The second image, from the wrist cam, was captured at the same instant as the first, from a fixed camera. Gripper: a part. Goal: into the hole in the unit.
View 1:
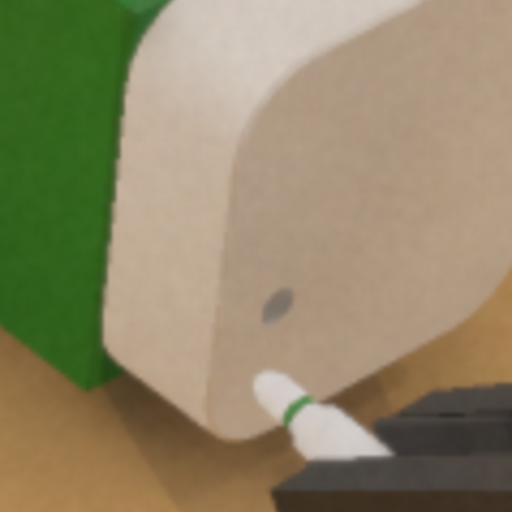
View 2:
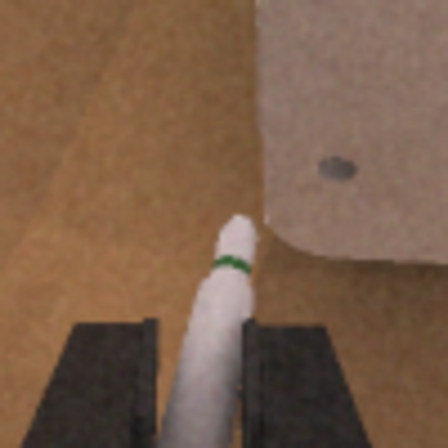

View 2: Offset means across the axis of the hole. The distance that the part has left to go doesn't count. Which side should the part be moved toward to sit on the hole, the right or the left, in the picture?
right
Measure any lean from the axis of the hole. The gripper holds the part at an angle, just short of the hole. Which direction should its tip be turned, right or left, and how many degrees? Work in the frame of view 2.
Left, 5 degrees
